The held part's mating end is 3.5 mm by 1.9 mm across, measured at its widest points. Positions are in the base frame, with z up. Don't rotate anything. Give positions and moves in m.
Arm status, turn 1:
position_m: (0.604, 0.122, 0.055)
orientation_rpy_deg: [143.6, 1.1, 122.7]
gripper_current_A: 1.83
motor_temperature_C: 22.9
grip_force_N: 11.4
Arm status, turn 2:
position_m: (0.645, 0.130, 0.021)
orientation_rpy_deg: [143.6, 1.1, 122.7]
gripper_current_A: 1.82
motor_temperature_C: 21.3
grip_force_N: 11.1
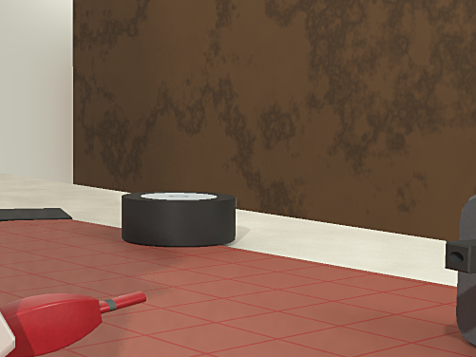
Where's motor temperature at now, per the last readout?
21.3 C

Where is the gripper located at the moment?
(0.645, 0.130, 0.021)

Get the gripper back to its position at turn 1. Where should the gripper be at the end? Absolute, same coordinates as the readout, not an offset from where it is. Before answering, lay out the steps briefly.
Now at (0.645, 0.130, 0.021)
Move by (-0.041, -0.008, 0.034)
x: 0.645 - 0.041 = 0.604
y: 0.130 - 0.008 = 0.122
z: 0.021 + 0.034 = 0.055
Final answer: (0.604, 0.122, 0.055)
